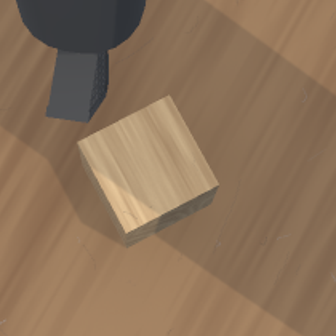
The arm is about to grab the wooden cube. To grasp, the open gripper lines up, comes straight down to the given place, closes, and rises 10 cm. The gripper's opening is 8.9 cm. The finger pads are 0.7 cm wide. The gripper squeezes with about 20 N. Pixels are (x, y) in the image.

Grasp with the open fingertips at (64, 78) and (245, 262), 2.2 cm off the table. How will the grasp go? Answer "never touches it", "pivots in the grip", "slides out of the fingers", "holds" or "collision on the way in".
holds
